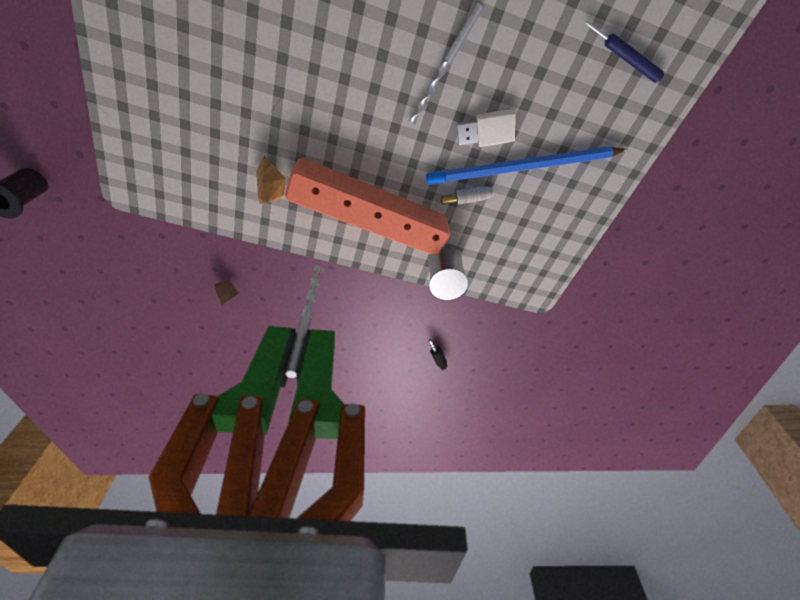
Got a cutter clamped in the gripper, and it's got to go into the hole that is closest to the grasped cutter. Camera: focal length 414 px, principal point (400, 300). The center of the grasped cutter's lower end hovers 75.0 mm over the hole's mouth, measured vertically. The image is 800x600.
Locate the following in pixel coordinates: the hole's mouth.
(347, 203)

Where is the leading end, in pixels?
(319, 267)

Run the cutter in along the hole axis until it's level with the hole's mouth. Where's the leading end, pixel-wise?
(337, 200)

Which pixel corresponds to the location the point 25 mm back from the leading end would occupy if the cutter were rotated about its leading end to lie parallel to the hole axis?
(310, 299)

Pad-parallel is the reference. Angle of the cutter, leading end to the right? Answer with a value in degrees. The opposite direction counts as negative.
-0.2

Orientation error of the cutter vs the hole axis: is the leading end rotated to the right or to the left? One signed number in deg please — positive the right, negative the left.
-0.2
